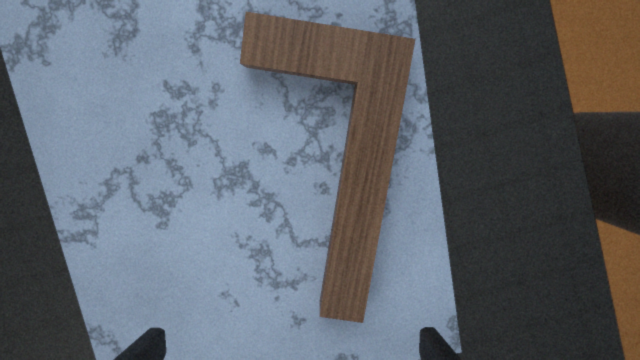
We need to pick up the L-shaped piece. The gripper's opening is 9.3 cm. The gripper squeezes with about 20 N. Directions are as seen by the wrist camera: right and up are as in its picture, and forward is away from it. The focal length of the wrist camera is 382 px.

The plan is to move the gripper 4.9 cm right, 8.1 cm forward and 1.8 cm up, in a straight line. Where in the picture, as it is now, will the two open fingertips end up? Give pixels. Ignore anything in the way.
[306, 250] and [466, 250]

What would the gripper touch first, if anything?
Nothing
